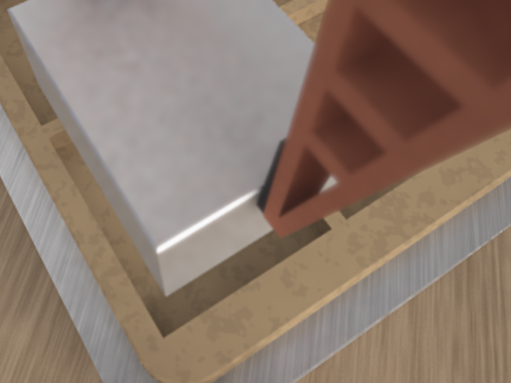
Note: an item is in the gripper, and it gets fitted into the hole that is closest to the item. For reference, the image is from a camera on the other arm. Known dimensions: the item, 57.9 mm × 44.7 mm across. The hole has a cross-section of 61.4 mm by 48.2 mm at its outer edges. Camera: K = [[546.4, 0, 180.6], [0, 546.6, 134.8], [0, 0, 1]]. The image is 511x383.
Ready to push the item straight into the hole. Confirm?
Yes. It's lined up and straight, so slide it straight in.
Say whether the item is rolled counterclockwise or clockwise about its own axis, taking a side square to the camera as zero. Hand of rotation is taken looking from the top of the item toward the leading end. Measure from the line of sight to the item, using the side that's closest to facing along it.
counterclockwise
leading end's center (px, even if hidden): (185, 132)
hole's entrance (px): (182, 181)
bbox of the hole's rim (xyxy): [48, 62, 332, 338]
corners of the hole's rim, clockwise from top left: (48, 137), (197, 62), (332, 228), (163, 338)
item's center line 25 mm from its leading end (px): (182, 62)
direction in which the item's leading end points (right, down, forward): [0.03, 0.51, 0.86]
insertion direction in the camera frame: [0.02, 0.51, 0.86]
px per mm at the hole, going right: 3.9
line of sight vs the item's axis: 31°
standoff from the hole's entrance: 23.5 mm
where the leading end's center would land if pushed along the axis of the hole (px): (186, 178)
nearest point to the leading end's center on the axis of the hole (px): (180, 134)
